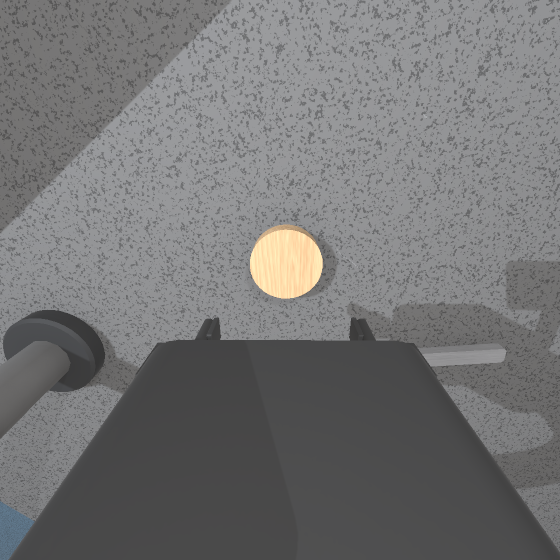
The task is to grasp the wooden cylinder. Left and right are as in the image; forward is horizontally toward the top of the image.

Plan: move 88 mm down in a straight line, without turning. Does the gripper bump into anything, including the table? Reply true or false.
false
